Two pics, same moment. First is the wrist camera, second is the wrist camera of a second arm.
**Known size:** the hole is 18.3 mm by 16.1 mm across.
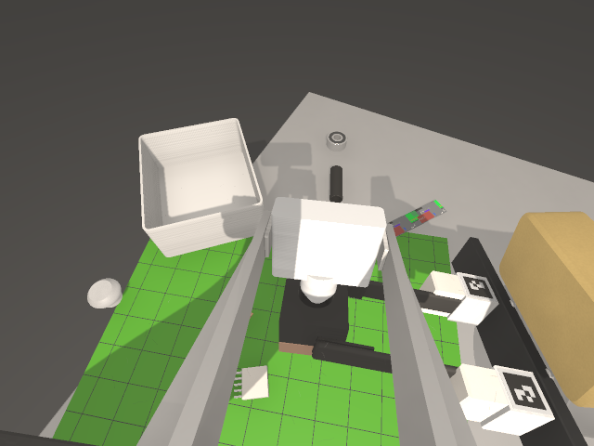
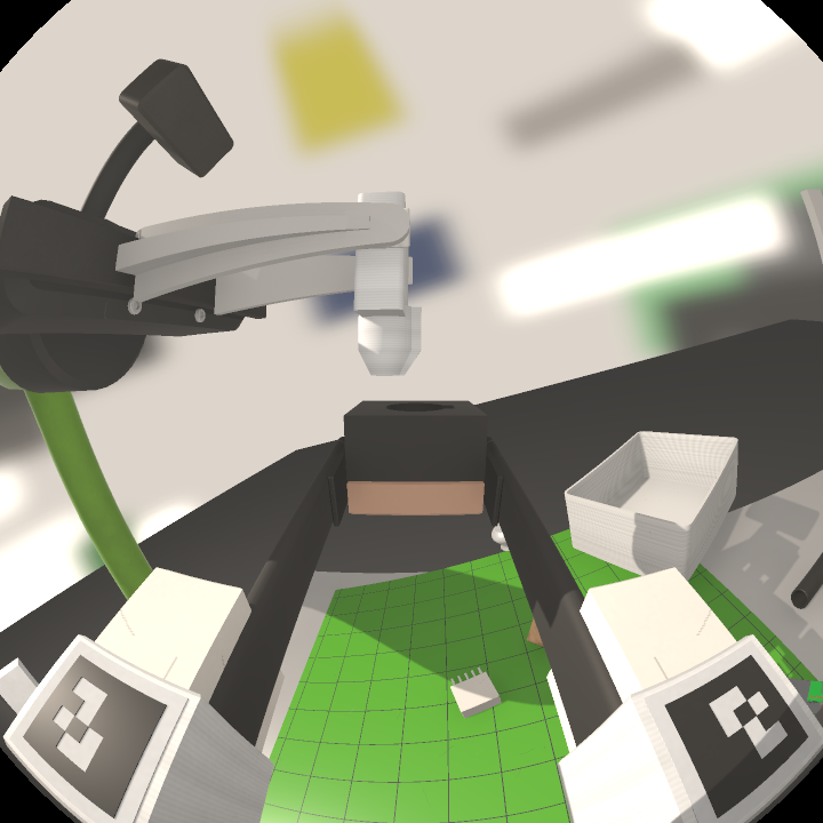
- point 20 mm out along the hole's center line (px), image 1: [320, 261]
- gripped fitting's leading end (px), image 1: [316, 295]
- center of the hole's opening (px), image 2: [415, 406]
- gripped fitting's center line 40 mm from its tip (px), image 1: [327, 217]
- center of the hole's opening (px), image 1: [316, 292]
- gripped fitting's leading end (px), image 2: [385, 375]
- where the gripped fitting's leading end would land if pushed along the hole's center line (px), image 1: [315, 307]
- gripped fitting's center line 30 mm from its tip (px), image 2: [386, 263]
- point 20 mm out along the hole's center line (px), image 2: [415, 330]
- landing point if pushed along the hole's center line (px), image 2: [385, 406]
